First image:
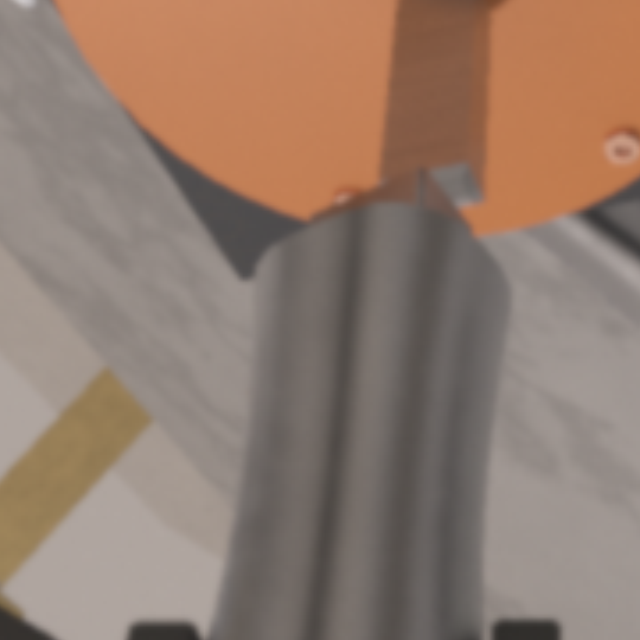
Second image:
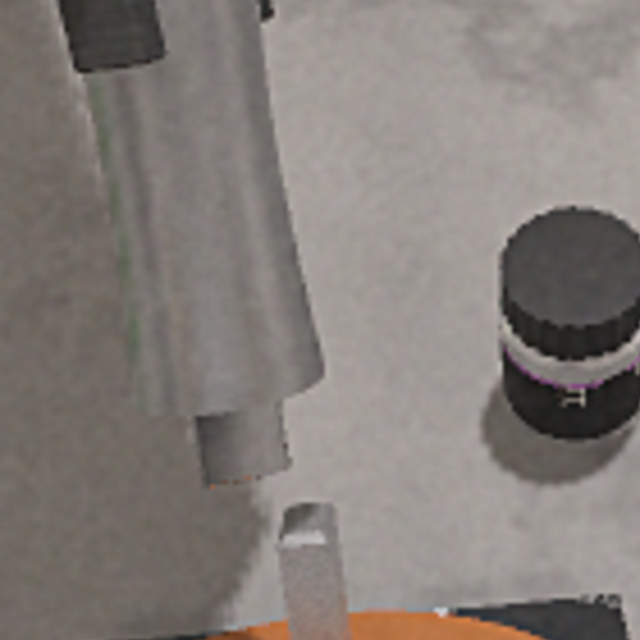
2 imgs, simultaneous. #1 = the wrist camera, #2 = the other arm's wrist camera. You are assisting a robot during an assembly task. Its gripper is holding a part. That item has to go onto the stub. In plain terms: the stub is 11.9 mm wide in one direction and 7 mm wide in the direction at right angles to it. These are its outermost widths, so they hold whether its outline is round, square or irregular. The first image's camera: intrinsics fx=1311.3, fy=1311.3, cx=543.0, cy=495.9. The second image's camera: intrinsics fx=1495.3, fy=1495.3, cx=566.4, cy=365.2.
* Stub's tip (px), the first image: (431, 198)
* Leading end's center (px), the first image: (391, 221)
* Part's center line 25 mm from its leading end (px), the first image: (374, 385)
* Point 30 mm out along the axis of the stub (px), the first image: (418, 384)
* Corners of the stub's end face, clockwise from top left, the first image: (389, 193), (461, 178), (472, 204), (402, 219)
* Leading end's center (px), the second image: (241, 457)
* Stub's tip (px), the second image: (305, 517)
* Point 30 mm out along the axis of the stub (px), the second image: (277, 311)
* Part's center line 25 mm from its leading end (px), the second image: (210, 279)
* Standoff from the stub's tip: 10.6 mm
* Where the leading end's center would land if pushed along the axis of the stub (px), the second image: (252, 528)
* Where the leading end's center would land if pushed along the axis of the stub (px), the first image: (397, 160)

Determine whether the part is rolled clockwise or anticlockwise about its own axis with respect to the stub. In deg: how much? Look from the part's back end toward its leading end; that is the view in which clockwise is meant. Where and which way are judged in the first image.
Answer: Anticlockwise, 13°

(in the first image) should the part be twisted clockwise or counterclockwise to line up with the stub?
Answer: clockwise

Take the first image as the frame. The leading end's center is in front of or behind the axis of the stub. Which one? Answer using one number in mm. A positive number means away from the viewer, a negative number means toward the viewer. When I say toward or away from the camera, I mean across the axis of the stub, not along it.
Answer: -5.8

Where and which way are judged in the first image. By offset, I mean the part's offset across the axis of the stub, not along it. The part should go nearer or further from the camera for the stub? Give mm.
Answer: Further, 5.8 mm.

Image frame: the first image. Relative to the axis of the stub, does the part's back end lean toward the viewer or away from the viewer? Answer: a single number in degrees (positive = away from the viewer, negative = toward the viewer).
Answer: -1

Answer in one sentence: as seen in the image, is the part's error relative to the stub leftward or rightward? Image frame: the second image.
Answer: Its error is leftward.
